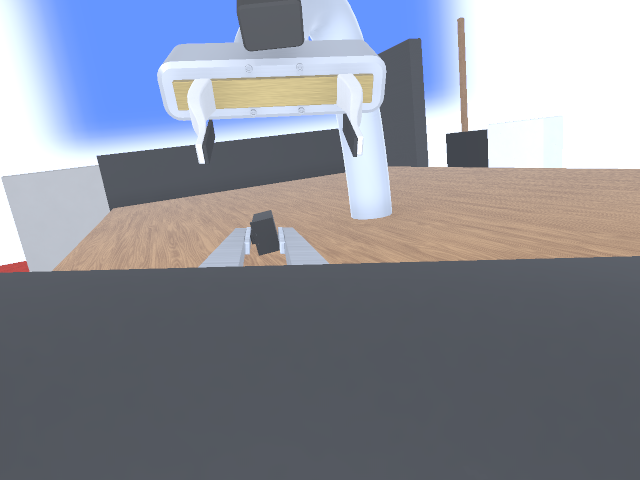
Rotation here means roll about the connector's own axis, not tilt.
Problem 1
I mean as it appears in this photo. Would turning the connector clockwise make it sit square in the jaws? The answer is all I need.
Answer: Yes

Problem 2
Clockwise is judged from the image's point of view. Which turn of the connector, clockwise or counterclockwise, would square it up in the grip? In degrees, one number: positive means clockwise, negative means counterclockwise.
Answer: 14

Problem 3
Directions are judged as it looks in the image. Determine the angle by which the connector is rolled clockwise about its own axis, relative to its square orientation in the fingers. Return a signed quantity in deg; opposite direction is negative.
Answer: -14
